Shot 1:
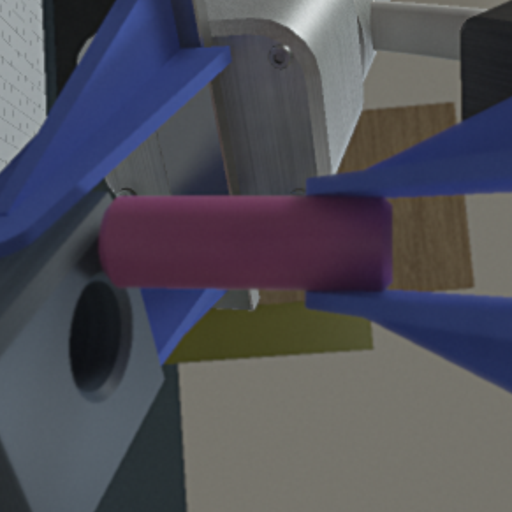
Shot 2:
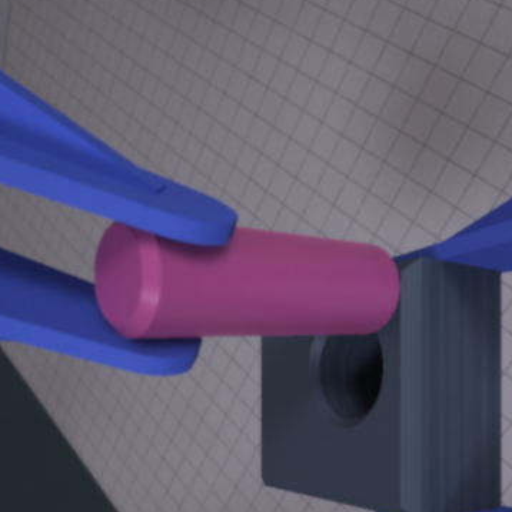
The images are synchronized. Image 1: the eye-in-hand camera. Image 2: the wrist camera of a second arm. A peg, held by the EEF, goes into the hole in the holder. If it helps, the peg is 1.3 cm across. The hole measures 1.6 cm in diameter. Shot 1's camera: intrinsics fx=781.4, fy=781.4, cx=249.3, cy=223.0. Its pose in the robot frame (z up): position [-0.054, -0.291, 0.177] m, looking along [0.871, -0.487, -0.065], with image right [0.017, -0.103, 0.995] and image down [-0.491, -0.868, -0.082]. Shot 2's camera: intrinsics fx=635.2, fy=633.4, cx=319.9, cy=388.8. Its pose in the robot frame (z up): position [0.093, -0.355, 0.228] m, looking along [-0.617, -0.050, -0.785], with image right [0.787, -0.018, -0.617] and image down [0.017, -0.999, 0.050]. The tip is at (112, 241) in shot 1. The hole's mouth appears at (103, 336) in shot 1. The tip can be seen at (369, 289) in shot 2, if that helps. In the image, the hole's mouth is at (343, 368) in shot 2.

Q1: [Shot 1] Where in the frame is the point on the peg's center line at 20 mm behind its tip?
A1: (250, 242)

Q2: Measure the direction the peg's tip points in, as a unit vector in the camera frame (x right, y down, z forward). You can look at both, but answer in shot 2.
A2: [0.71, -0.07, 0.70]

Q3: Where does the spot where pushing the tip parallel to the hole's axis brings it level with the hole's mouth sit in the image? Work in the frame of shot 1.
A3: (106, 241)

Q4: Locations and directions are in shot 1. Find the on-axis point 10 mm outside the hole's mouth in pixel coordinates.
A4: (167, 340)

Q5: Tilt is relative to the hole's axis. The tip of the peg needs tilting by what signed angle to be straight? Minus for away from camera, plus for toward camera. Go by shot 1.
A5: -9°

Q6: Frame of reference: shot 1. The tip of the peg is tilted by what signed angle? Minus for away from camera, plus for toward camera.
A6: +9°

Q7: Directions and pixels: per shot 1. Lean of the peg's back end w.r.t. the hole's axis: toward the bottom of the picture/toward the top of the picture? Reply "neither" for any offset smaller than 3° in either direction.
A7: neither

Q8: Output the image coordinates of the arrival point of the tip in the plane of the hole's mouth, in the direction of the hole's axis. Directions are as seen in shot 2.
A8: (374, 290)

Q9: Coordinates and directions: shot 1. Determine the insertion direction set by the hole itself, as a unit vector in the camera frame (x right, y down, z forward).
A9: [-0.95, -0.01, 0.31]

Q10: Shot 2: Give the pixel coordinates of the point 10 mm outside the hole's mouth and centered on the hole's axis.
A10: (289, 367)

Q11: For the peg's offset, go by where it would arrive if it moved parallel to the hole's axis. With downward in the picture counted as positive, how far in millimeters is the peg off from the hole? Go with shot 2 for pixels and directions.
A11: -12.1 mm

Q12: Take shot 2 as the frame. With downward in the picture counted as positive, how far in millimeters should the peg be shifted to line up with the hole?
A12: +12.1 mm
